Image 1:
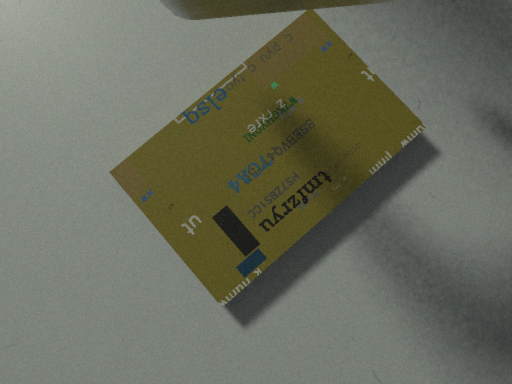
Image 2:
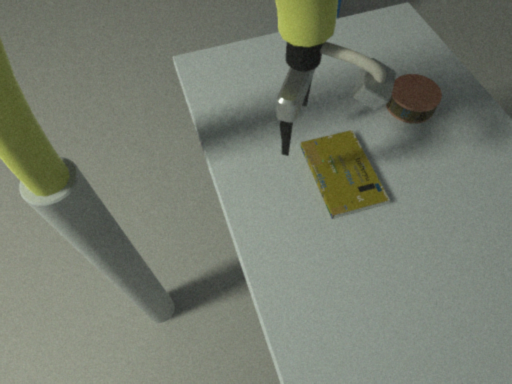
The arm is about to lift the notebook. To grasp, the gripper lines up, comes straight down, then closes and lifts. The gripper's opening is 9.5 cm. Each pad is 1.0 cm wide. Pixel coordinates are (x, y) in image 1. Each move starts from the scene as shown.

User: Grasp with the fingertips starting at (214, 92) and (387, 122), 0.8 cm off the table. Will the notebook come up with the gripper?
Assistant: No.

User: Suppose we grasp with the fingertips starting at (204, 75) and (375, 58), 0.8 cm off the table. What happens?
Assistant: It slips out as the fingers close.
